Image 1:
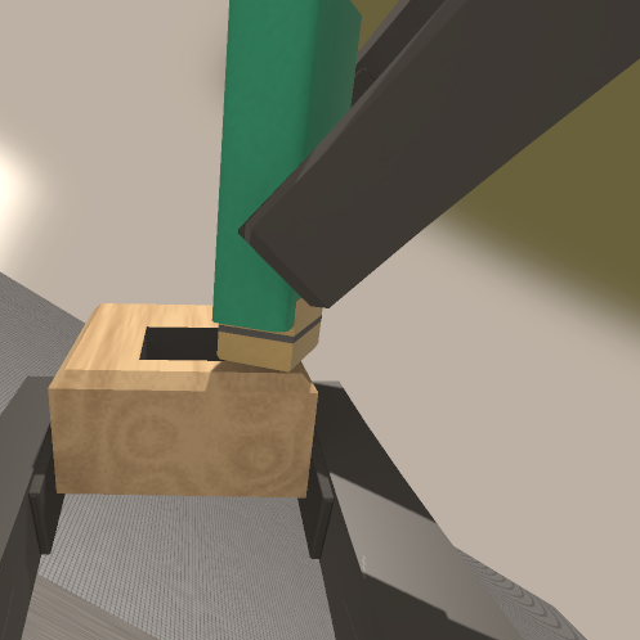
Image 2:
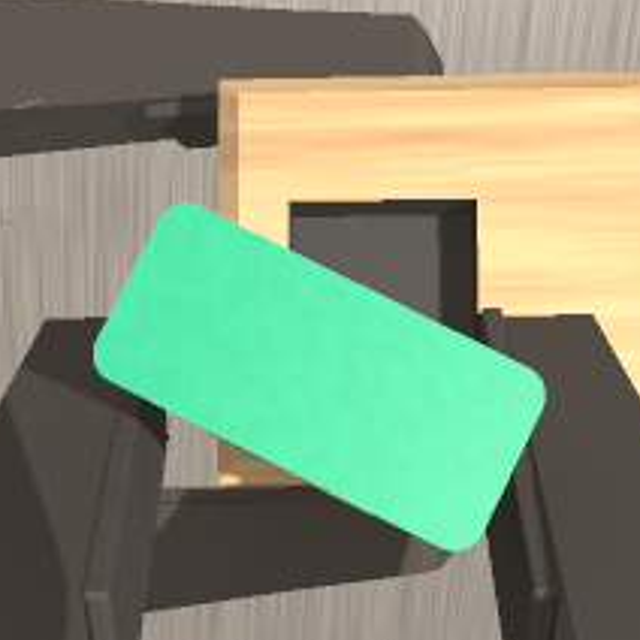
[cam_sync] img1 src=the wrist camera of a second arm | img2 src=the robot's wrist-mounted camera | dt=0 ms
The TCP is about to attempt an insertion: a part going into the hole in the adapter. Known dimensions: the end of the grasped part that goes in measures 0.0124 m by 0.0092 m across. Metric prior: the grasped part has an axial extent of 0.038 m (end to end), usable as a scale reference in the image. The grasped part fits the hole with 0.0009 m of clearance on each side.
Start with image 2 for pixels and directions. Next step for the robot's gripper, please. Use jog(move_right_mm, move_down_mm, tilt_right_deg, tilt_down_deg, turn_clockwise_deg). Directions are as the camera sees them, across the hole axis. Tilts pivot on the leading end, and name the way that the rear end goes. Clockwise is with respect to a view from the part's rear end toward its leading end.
jog(4.8, -11.0, -2, -1, -27)
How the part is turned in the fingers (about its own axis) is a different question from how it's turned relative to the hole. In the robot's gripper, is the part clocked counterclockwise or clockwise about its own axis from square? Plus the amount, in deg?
27° clockwise
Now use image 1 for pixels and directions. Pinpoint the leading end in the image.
(269, 353)
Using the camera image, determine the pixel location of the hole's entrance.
(183, 342)
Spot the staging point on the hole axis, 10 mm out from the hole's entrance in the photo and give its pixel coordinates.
(184, 268)
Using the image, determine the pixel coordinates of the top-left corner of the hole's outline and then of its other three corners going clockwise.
(146, 326), (220, 327), (227, 361), (139, 359)
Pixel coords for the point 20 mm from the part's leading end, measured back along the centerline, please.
(284, 187)
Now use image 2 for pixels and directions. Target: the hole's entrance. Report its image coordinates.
(383, 271)
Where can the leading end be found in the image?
(319, 418)
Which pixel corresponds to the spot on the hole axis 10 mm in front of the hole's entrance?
(385, 244)
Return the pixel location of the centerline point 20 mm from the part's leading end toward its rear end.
(318, 400)
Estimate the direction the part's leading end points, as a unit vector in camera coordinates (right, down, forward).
[0.01, 0.11, 0.99]
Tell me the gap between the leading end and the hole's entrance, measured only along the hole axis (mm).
0.4
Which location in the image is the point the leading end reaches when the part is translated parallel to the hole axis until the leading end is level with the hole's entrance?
(319, 419)
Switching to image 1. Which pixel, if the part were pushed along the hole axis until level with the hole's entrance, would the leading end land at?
(269, 355)
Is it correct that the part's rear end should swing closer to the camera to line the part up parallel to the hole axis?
yes
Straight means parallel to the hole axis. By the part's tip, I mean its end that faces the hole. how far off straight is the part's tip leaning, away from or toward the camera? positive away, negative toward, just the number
-2°
